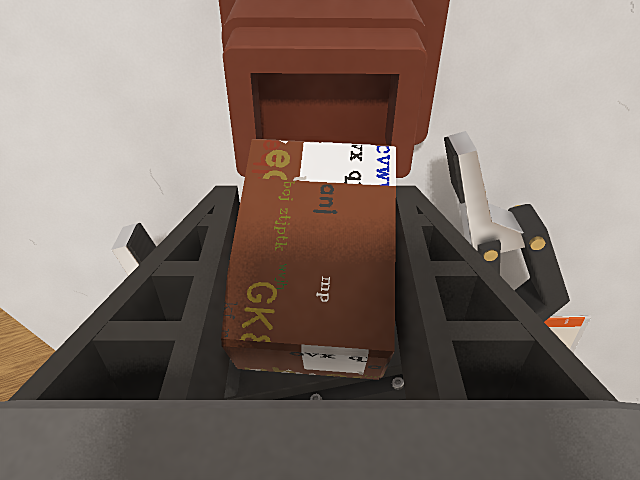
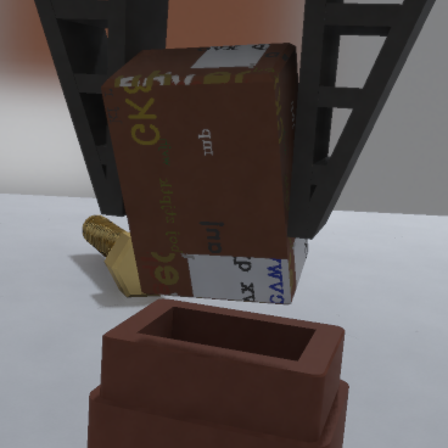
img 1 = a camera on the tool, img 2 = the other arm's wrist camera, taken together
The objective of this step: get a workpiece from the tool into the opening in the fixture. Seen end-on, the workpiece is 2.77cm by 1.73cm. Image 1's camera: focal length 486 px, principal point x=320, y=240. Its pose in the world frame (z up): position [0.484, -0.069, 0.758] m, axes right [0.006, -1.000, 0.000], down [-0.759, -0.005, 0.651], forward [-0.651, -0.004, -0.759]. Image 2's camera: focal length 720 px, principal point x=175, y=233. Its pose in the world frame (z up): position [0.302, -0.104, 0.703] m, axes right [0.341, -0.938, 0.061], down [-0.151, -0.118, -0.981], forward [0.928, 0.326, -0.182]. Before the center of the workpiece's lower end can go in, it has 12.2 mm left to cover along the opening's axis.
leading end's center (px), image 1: x=324, y=166
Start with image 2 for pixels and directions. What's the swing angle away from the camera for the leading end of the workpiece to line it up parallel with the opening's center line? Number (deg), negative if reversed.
-20
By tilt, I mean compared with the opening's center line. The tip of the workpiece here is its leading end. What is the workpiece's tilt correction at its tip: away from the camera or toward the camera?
The tip needs 20° toward the camera.
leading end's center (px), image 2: x=227, y=275
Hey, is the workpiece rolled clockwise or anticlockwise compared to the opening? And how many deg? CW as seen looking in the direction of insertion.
0°
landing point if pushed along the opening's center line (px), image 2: x=222, y=337
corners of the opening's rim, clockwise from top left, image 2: x=136, y=332, x=173, y=306, x=316, y=329, x=297, y=361
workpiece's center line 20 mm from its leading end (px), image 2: x=214, y=179
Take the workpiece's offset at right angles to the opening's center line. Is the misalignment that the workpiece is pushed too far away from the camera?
No
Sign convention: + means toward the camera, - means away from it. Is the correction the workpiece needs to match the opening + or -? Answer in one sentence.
The correction is -.
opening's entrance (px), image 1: x=324, y=119
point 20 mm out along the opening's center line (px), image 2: x=237, y=231
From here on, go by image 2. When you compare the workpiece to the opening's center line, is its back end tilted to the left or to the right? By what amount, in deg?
left, 10°
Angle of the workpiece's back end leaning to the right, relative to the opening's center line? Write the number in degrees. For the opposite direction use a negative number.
-10
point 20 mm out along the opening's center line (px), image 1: x=325, y=167
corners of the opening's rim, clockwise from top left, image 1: x=250, y=73, x=399, y=73, x=389, y=159, x=257, y=158
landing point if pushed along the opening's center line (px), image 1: x=323, y=137
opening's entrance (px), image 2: x=229, y=331
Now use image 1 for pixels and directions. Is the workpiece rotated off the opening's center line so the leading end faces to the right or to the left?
right
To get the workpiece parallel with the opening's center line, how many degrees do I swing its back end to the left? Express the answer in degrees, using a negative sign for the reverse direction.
-5
